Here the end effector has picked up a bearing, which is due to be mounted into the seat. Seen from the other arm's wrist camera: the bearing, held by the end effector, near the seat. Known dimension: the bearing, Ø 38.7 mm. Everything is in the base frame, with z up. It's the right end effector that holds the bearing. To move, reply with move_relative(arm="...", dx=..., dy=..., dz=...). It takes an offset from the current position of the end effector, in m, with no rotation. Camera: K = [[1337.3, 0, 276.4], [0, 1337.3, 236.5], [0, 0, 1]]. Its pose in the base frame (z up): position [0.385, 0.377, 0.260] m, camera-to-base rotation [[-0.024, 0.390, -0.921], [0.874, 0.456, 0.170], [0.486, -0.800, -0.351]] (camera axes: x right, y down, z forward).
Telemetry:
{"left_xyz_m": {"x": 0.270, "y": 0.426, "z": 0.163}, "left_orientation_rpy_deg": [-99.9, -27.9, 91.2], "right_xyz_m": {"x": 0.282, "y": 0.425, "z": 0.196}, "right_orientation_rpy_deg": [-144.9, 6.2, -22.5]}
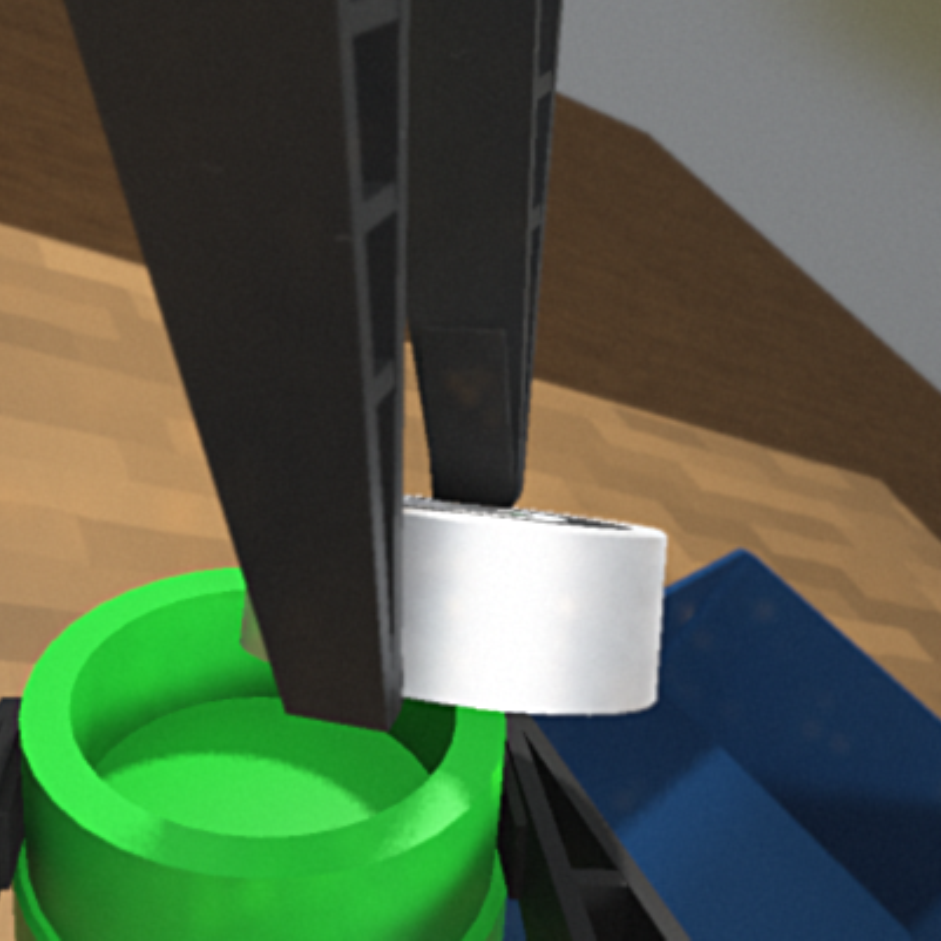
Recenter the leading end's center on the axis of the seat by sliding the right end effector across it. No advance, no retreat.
move_relative(arm="right", dx=-0.007, dy=-0.015, dz=-0.009)
